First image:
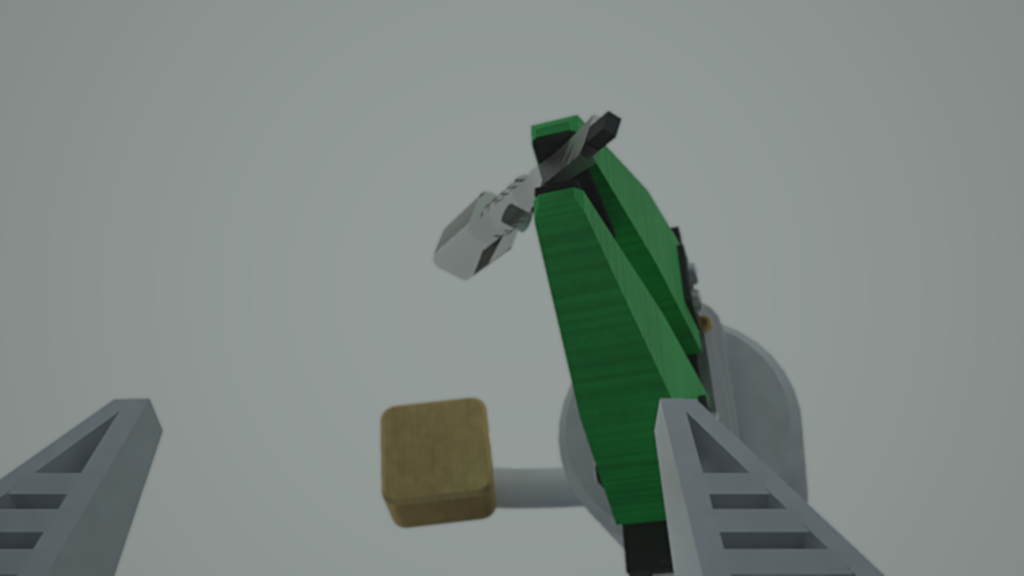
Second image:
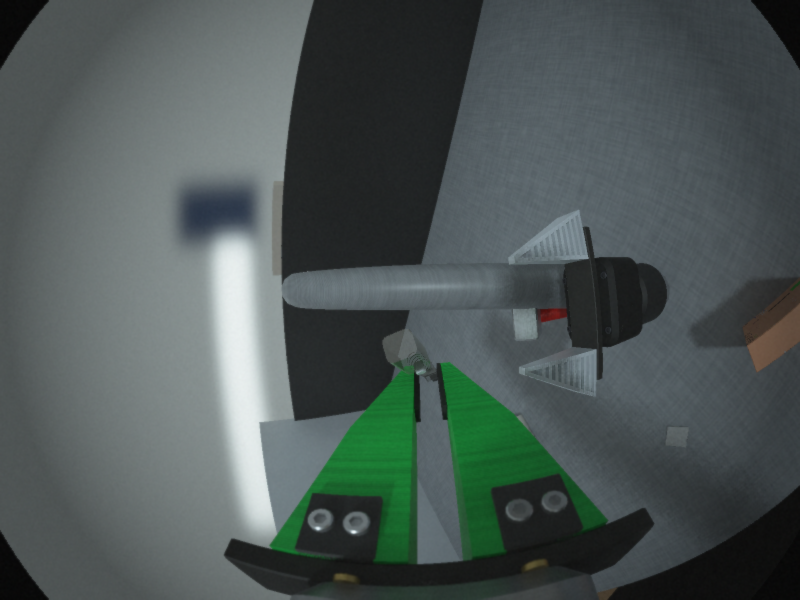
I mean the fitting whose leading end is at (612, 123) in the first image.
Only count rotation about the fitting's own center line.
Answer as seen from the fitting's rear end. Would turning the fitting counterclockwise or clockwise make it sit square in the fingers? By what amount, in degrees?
14.3° clockwise
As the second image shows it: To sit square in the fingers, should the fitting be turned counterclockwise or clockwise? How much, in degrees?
14.3° clockwise
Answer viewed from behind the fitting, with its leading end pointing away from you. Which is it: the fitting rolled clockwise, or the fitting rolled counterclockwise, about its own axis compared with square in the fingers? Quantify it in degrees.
14.3° counterclockwise
